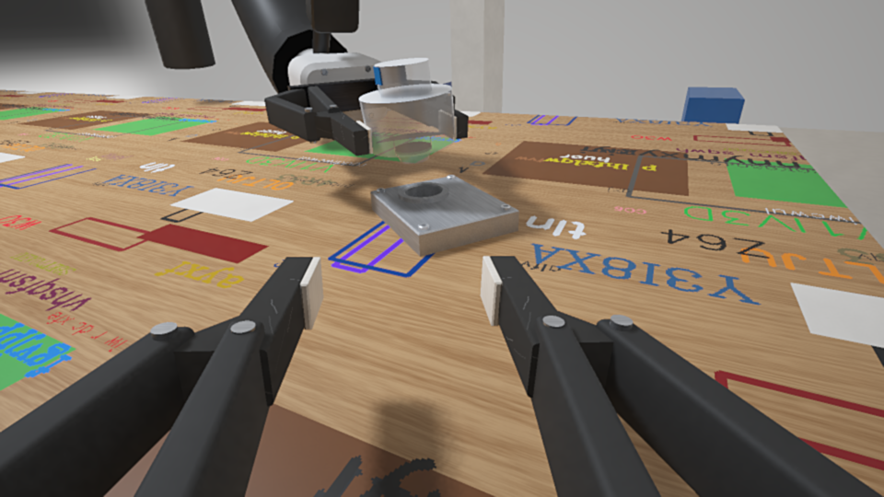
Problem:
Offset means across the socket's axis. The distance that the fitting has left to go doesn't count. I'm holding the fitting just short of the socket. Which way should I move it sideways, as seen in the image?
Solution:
Right.
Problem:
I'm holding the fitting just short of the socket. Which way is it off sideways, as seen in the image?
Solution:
Left.
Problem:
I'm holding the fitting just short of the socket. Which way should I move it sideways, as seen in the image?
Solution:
Right.
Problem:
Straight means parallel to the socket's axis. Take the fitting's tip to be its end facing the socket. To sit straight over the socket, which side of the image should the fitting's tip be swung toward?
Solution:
Left
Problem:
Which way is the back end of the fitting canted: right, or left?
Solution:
It's canted left.
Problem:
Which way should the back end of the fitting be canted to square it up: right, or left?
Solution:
It should be canted right.
